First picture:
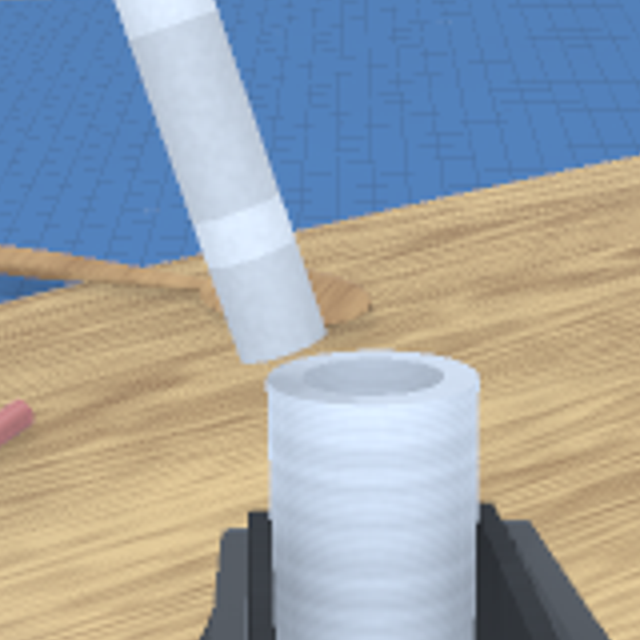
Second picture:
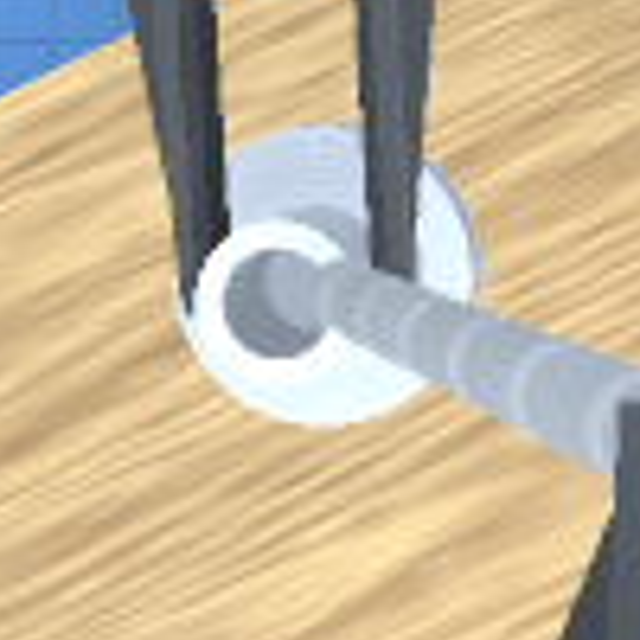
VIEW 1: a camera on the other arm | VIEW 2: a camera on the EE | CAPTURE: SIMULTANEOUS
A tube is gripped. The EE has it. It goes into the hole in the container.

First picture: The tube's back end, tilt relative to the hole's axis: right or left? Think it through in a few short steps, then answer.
Tip at (283, 345)
20 mm back along its center line: (201, 107)
If it were straight, that would be at (277, 93)
The difference has a component of 76.6 px left
At about 13.0 px/mm, that's 76.6 / 13.0 = 5.9 mm
Its back end leans asin(5.9 / 20) = 17° that way, so its tip points right
Answer: Left
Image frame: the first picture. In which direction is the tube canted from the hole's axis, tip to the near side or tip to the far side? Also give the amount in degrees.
0°
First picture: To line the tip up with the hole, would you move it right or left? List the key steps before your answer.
Tip at (283, 345), hole at (372, 376)
Gap along the axis ≈ 2.9 mm
Pushed straight in, it lands at (284, 381)
Its miss has a component of 88.8 px left
Scale that way ≈ 12.46 px/mm
Offset = 88.8 / 12.46 = 7.1 mm
Answer: Right
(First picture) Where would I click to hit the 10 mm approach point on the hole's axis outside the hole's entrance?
(371, 254)
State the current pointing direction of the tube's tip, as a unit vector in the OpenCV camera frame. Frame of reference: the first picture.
[0.31, 0.90, 0.30]
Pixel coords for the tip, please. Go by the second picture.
(342, 294)
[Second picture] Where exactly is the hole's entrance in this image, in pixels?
(277, 303)
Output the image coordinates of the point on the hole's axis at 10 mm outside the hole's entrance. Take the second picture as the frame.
(262, 313)
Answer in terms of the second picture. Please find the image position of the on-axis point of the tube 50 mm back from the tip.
(452, 344)
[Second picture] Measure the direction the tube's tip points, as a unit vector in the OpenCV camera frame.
[-0.29, -0.09, 0.95]
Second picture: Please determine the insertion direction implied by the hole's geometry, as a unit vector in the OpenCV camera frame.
[0.00, -0.09, 1.00]
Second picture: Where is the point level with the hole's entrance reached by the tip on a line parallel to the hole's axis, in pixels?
(345, 292)
